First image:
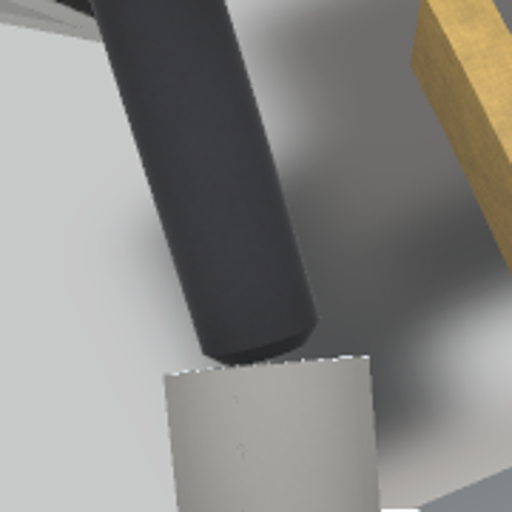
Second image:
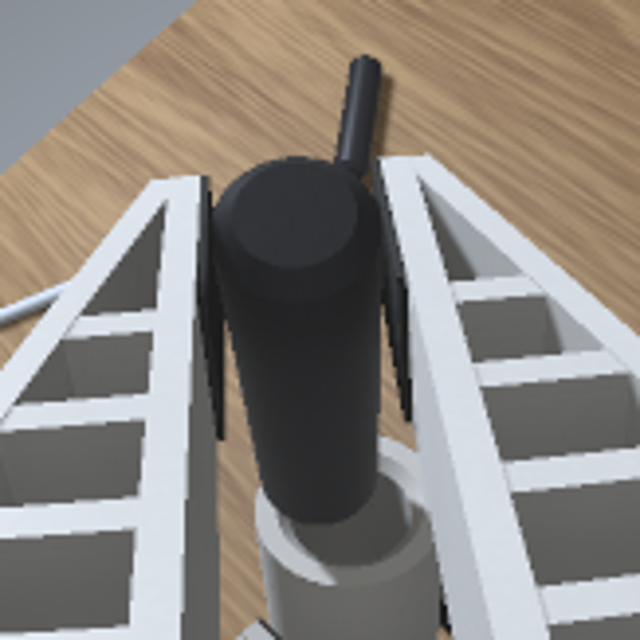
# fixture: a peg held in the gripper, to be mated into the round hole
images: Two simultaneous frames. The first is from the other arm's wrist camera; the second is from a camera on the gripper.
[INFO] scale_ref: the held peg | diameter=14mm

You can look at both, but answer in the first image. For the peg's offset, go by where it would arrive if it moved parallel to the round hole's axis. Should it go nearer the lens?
Yes
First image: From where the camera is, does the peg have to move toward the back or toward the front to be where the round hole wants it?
front
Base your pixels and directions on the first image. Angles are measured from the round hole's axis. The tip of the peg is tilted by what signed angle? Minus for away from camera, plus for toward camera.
-11°
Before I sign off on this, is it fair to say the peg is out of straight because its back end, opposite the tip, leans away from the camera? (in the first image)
No
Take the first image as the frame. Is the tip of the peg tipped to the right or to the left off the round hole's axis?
right
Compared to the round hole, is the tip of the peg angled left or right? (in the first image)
Right.
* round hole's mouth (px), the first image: (265, 364)
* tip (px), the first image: (265, 351)
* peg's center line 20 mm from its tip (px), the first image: (215, 184)
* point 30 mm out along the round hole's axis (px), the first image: (241, 100)
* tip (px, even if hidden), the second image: (319, 475)
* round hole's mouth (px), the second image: (350, 506)
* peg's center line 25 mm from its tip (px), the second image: (310, 386)
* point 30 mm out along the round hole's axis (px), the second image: (343, 332)
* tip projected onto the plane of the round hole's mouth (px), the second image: (320, 483)
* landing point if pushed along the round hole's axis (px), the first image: (266, 363)
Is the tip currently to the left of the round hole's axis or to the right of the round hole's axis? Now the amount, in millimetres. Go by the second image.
3 mm left
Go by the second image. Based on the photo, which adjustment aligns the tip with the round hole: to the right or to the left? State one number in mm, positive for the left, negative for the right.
-3
